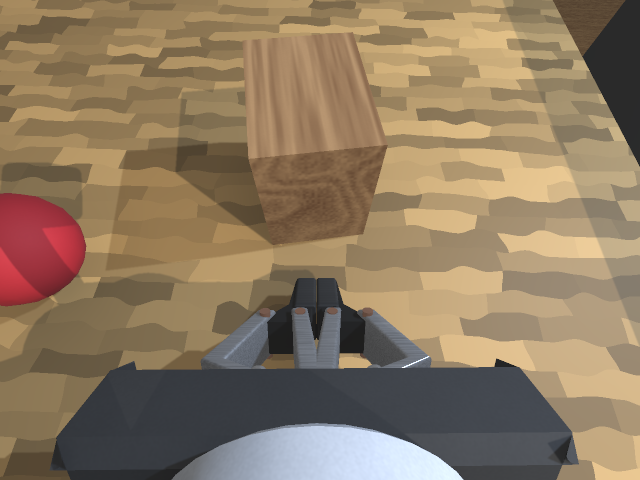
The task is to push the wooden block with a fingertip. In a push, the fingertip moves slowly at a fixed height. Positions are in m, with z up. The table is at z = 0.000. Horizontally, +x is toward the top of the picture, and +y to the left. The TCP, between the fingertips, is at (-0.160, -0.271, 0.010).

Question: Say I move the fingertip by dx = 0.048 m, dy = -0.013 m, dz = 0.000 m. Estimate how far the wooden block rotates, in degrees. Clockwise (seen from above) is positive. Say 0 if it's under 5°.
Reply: -8

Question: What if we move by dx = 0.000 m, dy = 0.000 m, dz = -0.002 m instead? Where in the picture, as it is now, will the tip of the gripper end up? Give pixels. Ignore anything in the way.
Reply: (316, 295)

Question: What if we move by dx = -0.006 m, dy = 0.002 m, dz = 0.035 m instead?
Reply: (312, 281)

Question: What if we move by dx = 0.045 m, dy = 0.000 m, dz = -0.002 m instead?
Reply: (316, 222)
